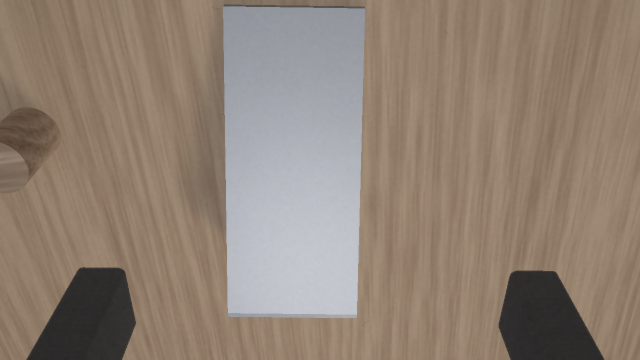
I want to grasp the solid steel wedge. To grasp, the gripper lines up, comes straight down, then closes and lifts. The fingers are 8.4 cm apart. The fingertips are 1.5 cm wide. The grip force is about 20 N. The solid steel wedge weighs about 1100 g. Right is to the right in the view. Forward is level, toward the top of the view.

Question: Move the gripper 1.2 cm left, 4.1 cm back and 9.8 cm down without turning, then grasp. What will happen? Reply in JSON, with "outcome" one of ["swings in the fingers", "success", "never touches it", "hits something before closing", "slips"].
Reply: {"outcome": "success"}

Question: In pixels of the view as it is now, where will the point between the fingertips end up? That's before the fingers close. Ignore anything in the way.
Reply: (288, 210)

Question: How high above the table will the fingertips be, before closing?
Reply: 2.2 cm
